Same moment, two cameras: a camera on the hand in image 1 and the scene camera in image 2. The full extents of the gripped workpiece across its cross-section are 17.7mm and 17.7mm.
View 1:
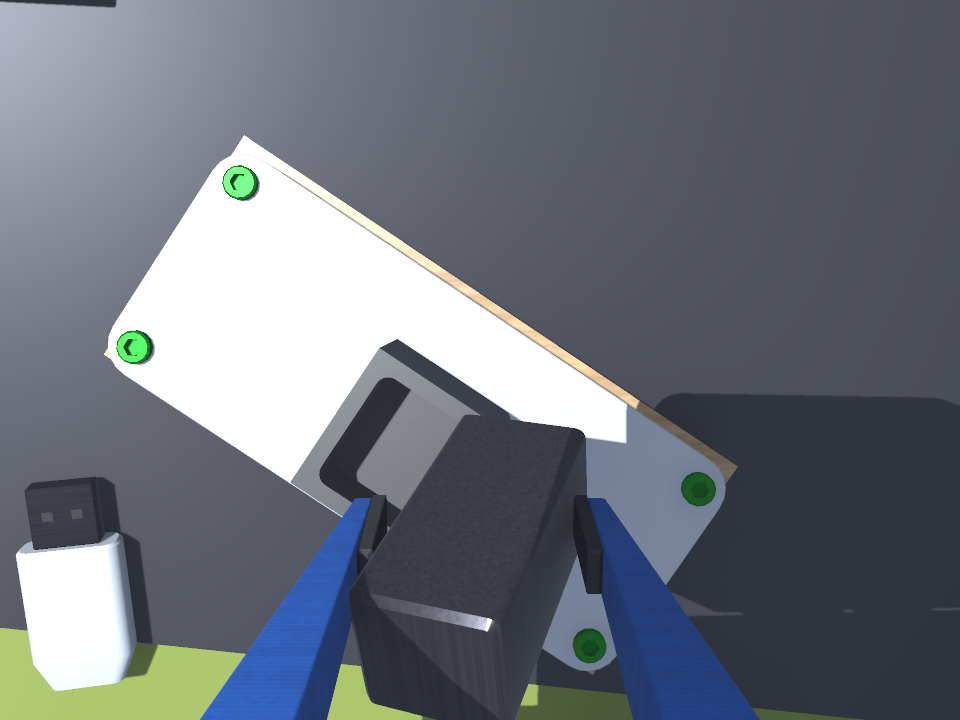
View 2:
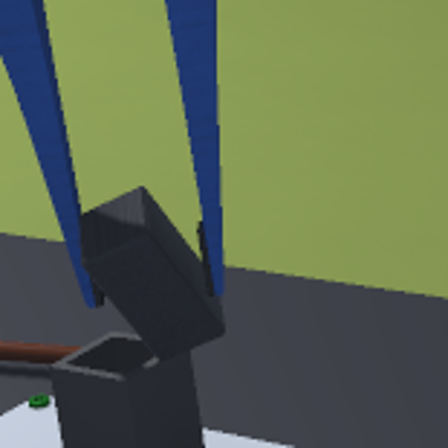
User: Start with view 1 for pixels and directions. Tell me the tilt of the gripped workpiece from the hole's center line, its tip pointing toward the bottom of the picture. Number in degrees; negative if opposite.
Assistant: -26
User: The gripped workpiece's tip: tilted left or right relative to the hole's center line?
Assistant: Right
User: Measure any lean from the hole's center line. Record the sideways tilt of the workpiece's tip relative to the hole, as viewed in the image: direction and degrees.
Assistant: Right, 20°
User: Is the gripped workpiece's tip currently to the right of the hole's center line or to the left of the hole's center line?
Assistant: Right
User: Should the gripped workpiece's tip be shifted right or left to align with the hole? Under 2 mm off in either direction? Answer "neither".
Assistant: Left
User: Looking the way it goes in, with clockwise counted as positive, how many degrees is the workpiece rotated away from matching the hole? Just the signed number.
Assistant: -34
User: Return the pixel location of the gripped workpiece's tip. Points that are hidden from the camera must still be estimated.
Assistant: (526, 469)
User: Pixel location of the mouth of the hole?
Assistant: (402, 460)
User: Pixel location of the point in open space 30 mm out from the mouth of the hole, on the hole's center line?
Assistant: (379, 507)
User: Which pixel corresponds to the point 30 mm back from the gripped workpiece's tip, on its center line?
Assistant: (448, 625)
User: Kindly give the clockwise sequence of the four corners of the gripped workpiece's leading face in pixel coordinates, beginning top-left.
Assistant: (469, 415), (580, 430), (583, 523), (478, 505)
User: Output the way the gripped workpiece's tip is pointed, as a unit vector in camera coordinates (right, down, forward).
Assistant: [0.34, -0.49, 0.80]
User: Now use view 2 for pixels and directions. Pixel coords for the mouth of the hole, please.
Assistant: (118, 354)
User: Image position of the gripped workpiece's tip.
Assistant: (190, 323)
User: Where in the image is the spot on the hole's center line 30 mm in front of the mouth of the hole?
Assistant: (99, 234)
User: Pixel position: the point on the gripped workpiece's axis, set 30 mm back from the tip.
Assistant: (126, 242)
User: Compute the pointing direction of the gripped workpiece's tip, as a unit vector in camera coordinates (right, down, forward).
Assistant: [0.55, 0.69, 0.47]
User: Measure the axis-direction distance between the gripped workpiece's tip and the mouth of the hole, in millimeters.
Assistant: 6.2 mm
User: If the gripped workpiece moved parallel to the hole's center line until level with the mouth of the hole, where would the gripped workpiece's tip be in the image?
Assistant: (194, 348)
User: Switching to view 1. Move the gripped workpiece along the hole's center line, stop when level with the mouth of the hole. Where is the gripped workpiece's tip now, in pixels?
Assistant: (524, 461)
